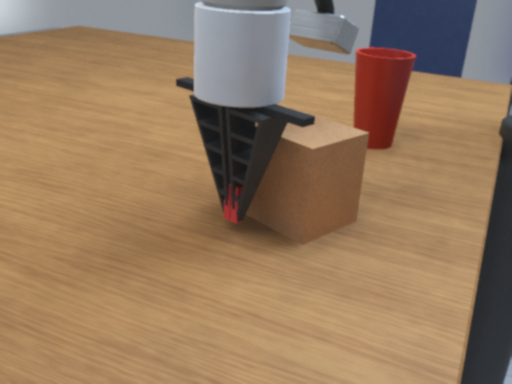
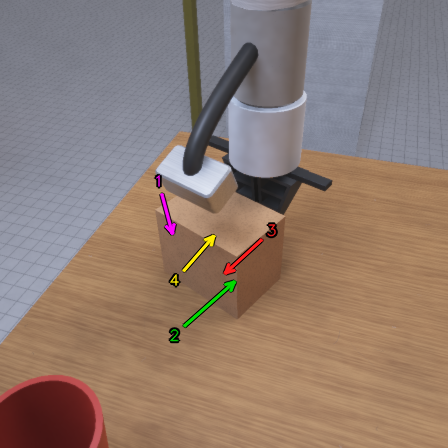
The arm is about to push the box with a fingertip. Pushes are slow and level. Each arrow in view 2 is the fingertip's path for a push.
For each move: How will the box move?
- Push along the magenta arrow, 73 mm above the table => It slides, and turns counterclockwise by about 35° (seen from above).
